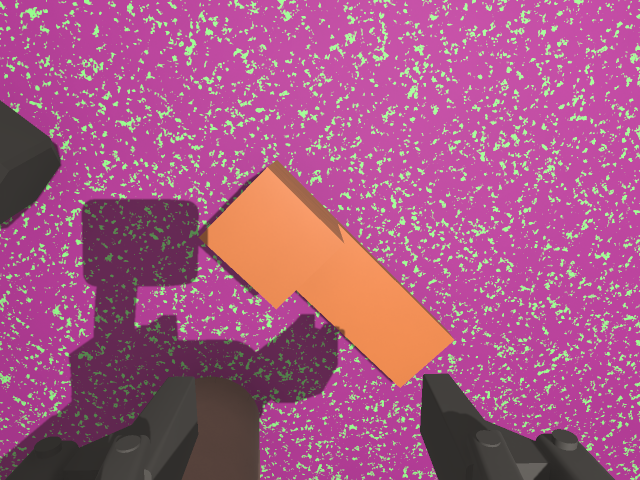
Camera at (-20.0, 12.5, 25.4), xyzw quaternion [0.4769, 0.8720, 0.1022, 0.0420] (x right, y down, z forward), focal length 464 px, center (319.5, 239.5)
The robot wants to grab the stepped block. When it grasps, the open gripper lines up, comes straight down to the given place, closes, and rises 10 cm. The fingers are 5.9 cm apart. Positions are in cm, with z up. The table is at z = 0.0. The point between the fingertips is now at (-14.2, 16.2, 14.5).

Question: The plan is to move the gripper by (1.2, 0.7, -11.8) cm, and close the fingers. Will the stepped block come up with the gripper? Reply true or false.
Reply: false
